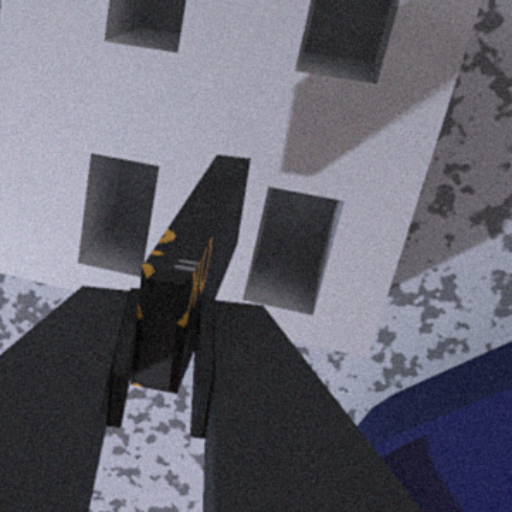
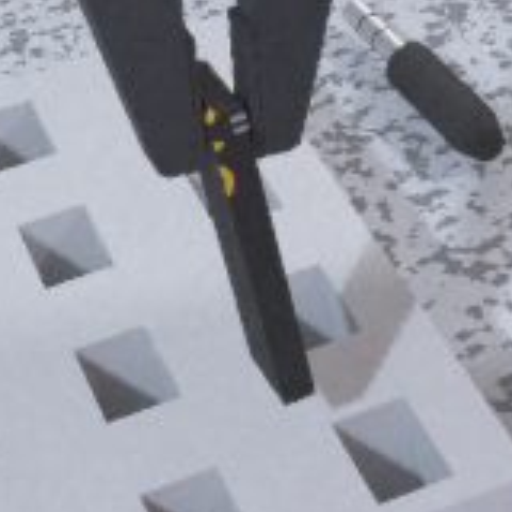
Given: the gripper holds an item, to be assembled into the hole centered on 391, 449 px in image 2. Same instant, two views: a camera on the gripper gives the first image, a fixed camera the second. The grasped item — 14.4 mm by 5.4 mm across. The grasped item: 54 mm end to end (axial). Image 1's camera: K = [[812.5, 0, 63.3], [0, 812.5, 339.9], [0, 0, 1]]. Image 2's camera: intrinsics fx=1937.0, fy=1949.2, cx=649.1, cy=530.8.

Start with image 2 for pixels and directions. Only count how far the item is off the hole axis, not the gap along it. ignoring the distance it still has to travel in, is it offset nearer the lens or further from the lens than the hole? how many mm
further from the lens, 9 mm
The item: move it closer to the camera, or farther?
Closer
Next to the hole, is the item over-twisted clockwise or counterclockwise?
counterclockwise
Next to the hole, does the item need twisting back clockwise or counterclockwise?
clockwise
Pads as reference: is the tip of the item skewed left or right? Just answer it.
right
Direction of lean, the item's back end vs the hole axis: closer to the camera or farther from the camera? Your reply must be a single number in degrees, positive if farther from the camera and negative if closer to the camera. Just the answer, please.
0
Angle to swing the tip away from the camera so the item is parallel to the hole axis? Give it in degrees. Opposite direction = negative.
0
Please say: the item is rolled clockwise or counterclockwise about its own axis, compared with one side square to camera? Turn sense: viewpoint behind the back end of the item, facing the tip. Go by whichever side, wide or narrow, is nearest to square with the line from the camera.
counterclockwise
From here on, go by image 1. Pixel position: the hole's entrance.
(291, 252)
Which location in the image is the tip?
(228, 198)
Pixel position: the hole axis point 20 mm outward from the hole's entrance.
(282, 294)
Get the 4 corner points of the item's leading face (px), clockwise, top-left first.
(222, 159), (245, 162), (233, 236), (212, 233)
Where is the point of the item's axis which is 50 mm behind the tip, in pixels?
(166, 320)
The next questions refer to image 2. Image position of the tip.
(284, 378)
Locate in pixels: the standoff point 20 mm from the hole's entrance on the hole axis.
(370, 353)
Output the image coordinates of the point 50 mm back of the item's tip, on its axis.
(211, 108)
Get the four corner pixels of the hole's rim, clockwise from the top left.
(330, 423), (404, 395), (454, 475), (378, 505)
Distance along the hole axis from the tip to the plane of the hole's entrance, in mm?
12 mm
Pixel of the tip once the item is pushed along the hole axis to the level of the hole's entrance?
(299, 434)
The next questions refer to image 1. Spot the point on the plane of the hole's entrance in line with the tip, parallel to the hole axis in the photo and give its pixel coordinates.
(237, 180)
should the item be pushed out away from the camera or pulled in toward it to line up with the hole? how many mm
pushed out away from the camera, 10 mm
